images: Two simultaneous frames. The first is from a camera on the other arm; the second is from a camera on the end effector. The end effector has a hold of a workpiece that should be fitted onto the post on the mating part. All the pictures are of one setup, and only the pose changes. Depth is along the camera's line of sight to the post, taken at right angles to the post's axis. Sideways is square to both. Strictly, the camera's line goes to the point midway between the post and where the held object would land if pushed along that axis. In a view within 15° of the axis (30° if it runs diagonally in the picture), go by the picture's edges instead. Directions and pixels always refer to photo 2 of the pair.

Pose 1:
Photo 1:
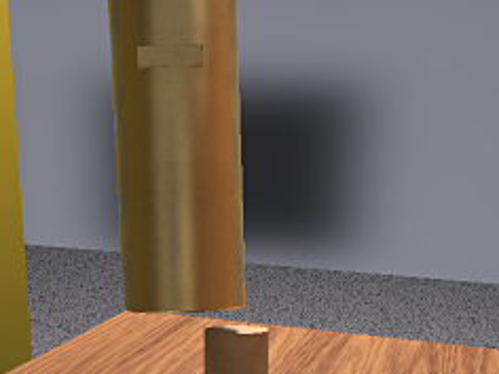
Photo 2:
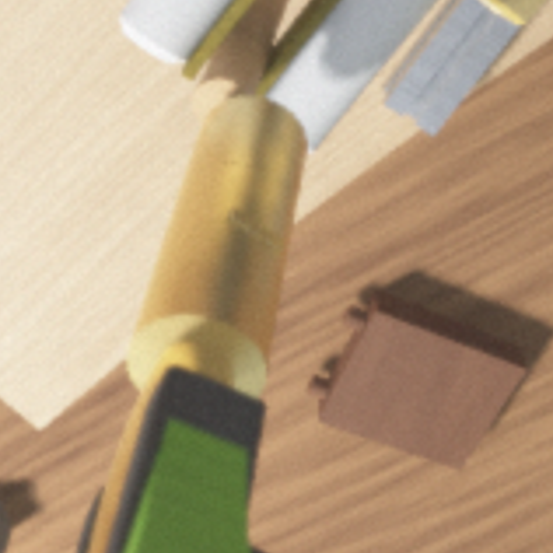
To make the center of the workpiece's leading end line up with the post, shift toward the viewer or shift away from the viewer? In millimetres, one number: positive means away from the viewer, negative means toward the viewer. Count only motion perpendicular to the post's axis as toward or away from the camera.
-2.4
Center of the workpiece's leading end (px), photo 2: [253, 142]
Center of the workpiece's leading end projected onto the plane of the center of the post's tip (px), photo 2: [256, 132]
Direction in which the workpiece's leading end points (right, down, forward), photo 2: [-0.01, -0.75, 0.66]

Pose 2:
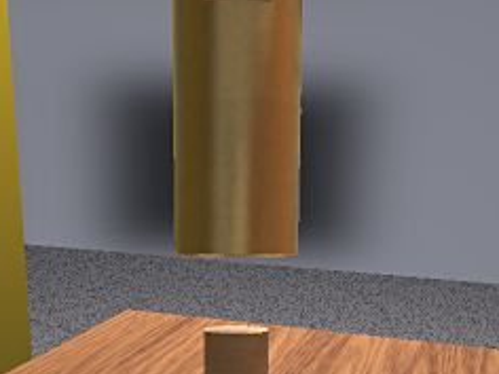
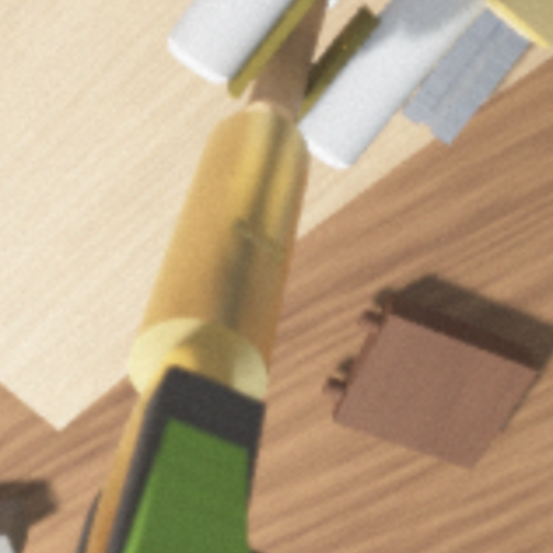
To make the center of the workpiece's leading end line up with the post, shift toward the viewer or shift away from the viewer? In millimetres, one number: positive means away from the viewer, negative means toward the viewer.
0.0
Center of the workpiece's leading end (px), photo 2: [257, 156]
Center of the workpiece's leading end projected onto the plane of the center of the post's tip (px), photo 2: [267, 124]
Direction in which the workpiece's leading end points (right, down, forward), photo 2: [0.00, -0.72, 0.69]

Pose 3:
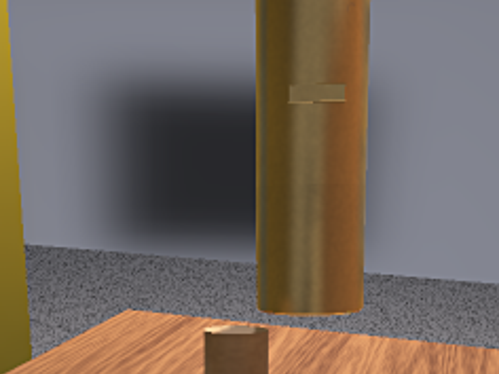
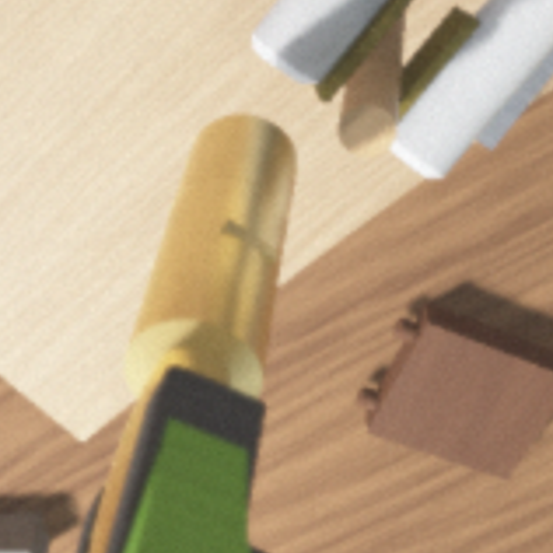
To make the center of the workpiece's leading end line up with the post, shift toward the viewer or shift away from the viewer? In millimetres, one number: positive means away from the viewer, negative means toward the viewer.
-7.9
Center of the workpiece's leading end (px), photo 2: [244, 160]
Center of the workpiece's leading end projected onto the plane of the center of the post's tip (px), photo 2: [245, 156]
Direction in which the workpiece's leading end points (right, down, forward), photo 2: [-0.03, -0.72, 0.69]

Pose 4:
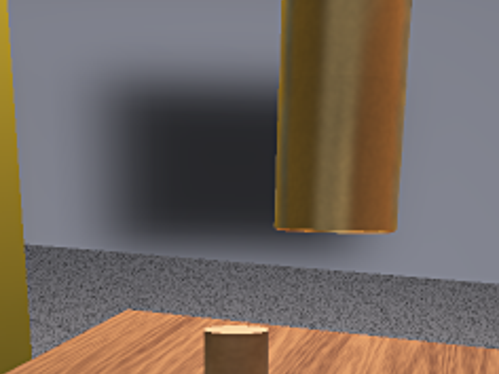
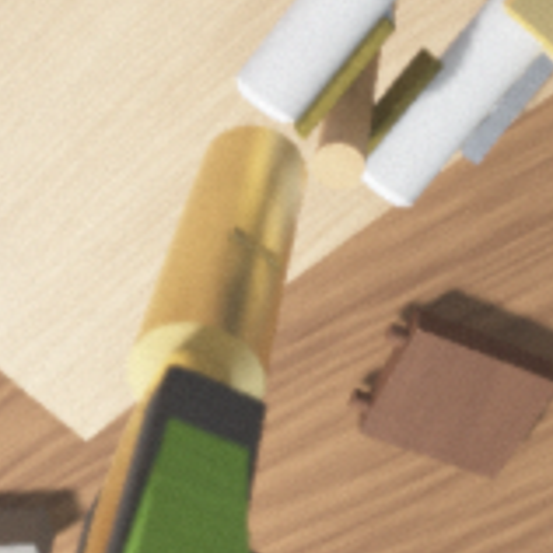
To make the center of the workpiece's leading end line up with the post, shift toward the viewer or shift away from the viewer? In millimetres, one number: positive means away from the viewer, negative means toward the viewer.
+3.7
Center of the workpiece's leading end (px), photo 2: [254, 171]
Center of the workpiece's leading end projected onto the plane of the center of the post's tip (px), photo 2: [266, 130]
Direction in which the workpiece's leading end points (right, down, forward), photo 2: [-0.01, -0.70, 0.72]
